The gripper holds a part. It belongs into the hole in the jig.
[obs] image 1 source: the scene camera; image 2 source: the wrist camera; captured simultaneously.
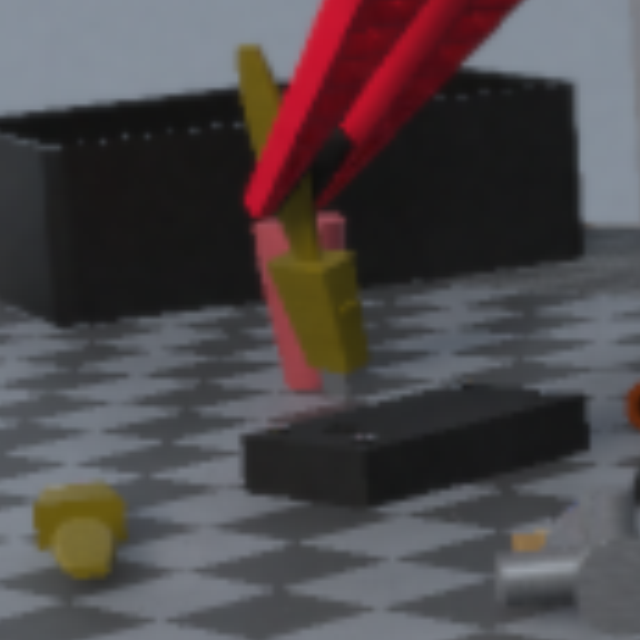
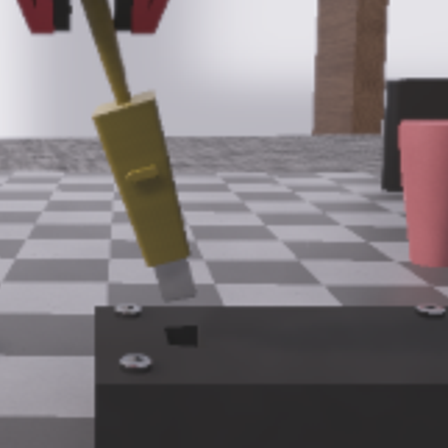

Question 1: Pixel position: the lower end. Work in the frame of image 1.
(347, 392)
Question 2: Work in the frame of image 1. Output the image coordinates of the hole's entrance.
(346, 429)
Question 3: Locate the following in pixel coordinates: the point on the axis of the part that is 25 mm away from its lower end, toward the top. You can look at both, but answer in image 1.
(313, 276)
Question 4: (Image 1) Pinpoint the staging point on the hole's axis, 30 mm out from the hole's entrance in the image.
(335, 277)
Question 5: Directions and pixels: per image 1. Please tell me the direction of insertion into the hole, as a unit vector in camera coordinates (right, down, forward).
[0.10, 0.97, 0.23]
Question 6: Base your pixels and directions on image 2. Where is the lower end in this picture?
(179, 290)
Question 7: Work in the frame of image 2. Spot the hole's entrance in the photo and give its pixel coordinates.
(184, 336)
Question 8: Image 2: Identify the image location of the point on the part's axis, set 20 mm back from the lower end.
(141, 160)
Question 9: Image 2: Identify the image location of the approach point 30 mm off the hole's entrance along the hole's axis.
(187, 137)
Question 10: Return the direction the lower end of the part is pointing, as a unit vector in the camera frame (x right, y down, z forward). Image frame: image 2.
[0.28, 0.94, 0.16]
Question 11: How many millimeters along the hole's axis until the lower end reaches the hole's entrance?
7.7 mm
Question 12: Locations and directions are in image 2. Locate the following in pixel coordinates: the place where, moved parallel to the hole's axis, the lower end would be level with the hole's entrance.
(178, 340)
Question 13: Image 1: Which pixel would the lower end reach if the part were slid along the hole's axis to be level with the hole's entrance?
(350, 431)
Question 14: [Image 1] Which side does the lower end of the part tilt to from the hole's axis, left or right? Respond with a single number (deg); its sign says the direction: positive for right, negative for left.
+11
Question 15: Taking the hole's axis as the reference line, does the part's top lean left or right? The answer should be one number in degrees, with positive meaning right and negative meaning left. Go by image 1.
-11
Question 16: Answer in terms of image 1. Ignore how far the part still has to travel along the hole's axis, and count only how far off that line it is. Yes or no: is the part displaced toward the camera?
Yes
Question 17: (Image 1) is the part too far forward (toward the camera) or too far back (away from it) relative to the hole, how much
too far forward, 2.5 mm
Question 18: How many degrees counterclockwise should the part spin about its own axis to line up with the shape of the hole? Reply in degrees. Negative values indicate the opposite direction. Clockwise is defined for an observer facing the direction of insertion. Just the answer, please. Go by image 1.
+4
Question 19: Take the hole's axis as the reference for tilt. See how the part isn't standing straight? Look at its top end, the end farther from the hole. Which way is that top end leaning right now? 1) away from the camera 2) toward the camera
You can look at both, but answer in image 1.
2
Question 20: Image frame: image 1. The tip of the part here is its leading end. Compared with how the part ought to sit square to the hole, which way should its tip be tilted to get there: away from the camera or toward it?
Toward it
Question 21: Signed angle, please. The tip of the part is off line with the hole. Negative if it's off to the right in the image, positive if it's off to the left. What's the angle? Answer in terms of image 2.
-16°
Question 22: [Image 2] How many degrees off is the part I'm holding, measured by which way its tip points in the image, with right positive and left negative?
16°
